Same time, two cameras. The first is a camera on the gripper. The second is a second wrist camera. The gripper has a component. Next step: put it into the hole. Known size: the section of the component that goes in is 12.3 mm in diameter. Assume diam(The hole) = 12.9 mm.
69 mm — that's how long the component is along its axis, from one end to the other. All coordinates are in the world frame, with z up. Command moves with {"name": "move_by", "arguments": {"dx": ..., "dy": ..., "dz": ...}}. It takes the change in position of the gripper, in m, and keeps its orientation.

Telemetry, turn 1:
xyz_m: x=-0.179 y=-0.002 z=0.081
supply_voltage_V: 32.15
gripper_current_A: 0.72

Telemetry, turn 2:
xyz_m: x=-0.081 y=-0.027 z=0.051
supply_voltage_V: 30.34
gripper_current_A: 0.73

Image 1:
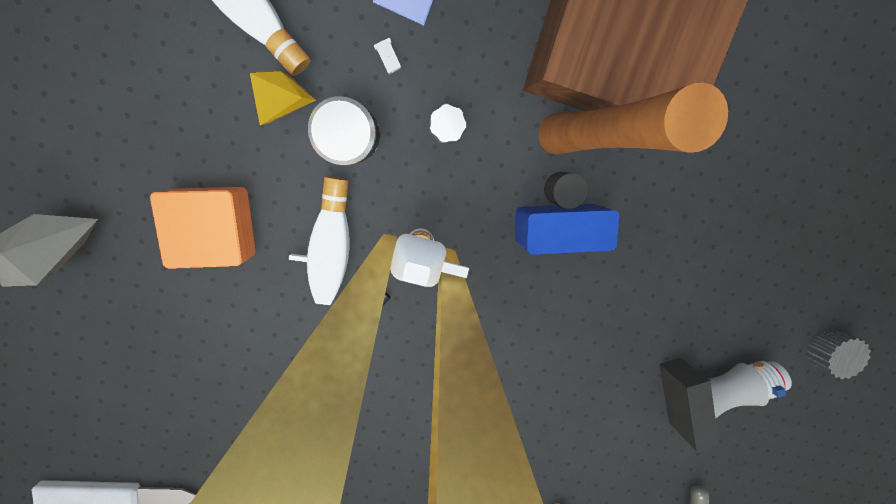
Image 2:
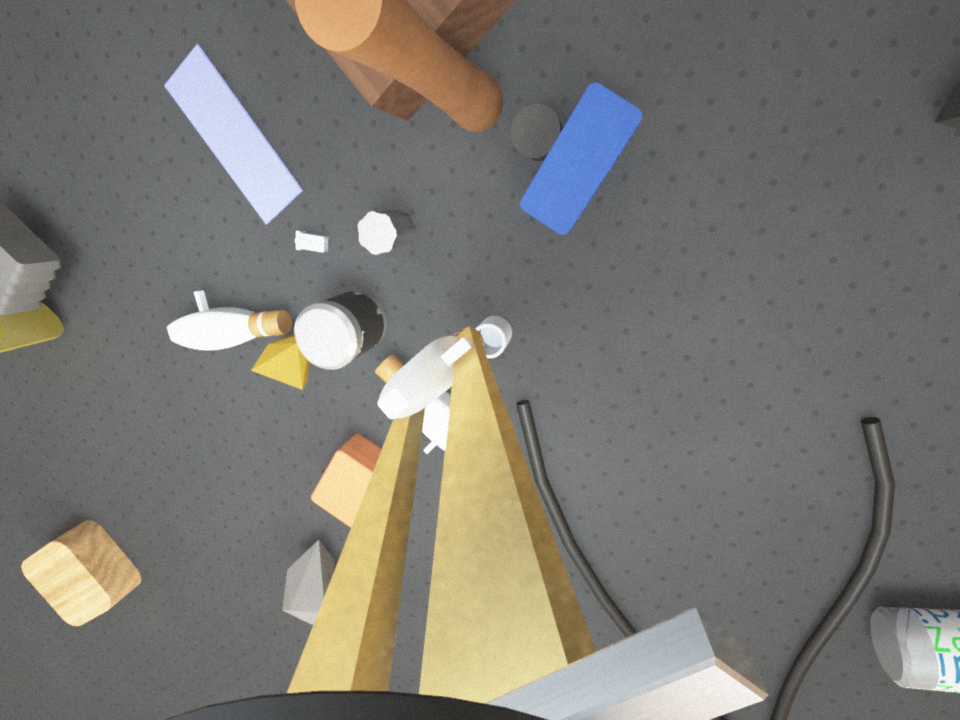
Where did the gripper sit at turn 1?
x=-0.179 y=-0.002 z=0.081
